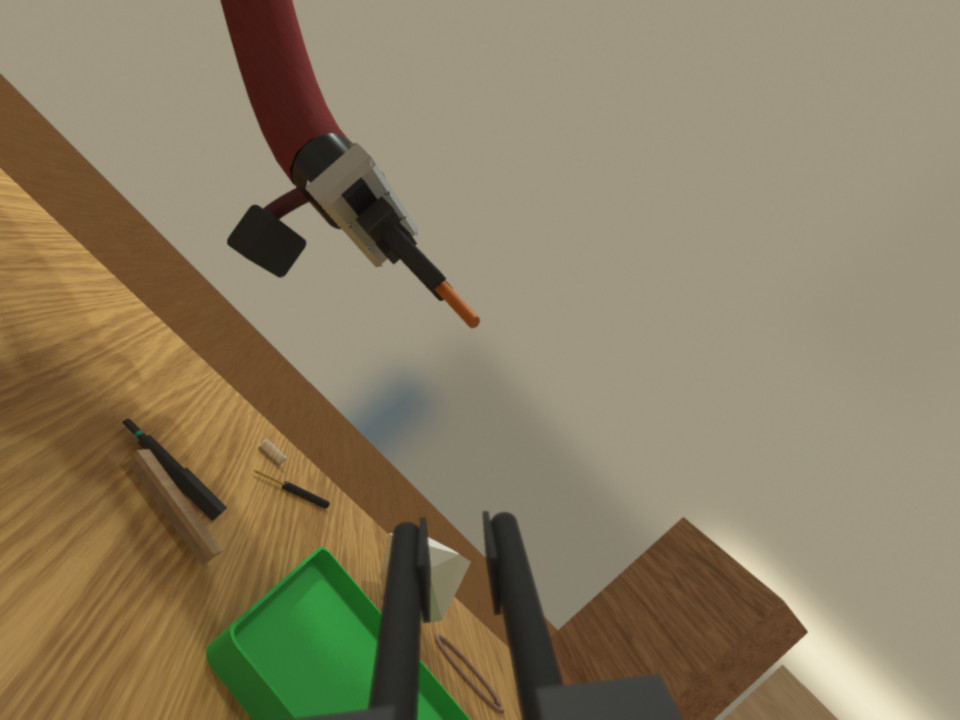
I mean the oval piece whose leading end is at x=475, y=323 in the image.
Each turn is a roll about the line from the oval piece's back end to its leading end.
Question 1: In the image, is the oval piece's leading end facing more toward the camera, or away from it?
Toward
